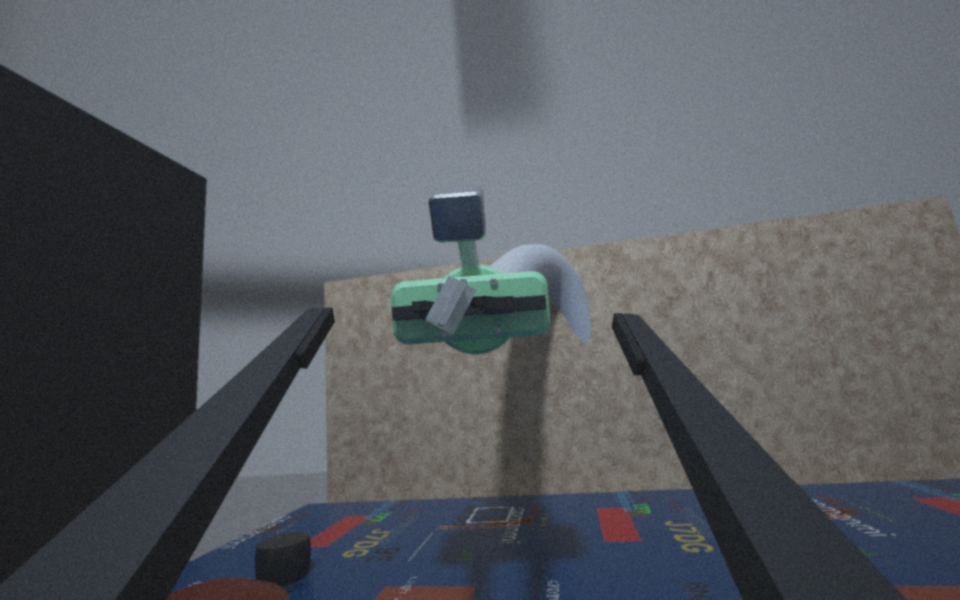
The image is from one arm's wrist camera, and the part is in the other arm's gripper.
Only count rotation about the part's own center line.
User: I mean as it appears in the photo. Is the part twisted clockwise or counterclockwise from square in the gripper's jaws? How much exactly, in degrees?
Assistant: 32° clockwise
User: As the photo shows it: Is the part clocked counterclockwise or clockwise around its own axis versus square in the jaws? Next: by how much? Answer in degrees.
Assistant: 32° clockwise
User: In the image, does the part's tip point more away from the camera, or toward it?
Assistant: Toward
